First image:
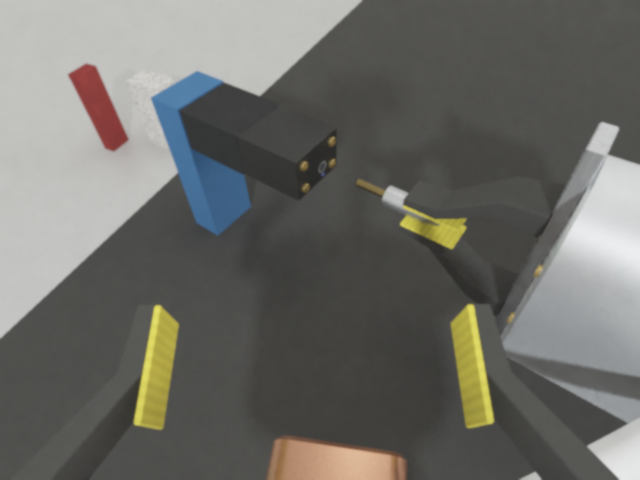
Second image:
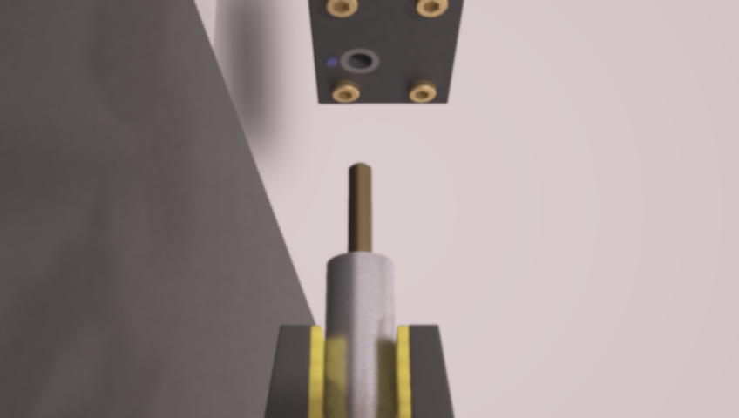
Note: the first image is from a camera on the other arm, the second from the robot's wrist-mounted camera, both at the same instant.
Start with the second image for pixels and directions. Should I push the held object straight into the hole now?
Yes. It's lined up and straight, so push it straight in.

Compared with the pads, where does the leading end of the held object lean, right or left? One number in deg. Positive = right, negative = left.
0
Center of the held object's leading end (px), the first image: (356, 182)
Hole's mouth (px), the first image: (322, 167)
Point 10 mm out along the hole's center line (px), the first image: (337, 173)
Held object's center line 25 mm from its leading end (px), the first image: (399, 200)
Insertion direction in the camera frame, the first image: [-0.81, -0.43, 0.40]
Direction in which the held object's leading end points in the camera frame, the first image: [-0.81, -0.43, 0.41]
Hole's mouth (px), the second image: (359, 61)
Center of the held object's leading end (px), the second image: (360, 166)
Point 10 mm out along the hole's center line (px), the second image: (359, 106)
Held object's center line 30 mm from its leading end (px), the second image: (359, 339)
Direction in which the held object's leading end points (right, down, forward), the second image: [0.00, -0.89, 0.46]
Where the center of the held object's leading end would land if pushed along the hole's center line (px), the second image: (360, 61)
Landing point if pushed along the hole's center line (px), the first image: (322, 166)
